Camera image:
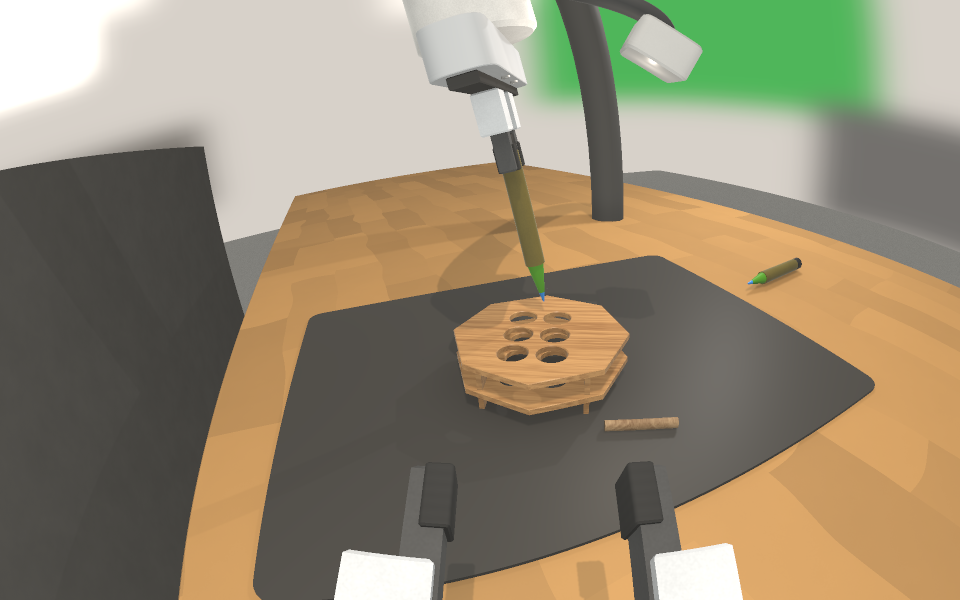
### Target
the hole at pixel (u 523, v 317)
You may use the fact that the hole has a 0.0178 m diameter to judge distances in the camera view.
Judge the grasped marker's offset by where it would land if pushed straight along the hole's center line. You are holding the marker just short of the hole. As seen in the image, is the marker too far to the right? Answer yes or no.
Yes

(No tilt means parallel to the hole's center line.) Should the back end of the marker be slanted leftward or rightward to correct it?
It should be slanted rightward.

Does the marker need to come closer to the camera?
Yes.

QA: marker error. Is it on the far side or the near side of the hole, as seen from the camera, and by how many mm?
Far side, 6.6 mm
